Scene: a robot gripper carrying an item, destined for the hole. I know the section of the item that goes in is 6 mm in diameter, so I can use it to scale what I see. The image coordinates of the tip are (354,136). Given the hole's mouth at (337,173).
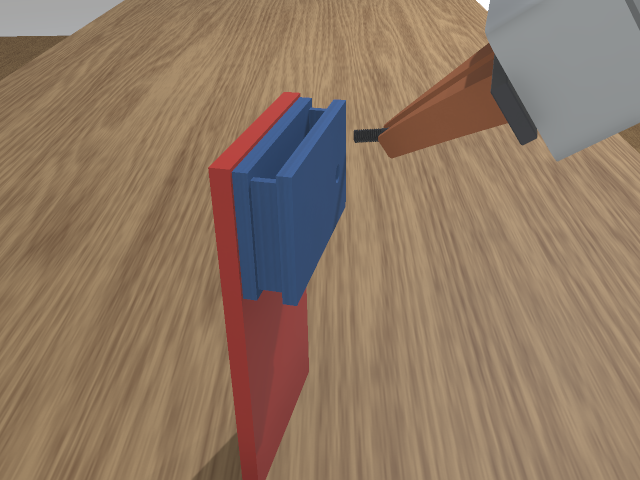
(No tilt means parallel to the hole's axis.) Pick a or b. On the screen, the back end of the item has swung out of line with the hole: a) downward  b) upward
b
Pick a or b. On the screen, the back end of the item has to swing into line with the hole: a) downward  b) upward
a
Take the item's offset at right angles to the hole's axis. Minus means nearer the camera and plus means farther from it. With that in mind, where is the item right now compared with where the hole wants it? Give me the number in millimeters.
+18.4 mm
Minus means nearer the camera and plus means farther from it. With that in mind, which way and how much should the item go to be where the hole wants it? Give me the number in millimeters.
-18.4 mm
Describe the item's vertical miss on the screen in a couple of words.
Too far up
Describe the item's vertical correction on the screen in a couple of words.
Move it down
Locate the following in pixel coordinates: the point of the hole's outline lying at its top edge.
(338,165)
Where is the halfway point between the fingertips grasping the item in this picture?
(386,142)
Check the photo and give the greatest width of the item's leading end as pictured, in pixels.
13
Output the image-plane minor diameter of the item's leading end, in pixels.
3
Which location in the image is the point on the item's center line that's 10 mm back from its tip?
(377,135)
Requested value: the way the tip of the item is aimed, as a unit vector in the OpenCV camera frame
[-0.95, 0.00, 0.30]
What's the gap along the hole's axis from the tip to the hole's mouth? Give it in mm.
2.2 mm
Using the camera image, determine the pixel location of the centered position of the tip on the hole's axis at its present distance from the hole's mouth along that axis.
(343,174)
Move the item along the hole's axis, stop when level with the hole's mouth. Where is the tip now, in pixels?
(349,135)
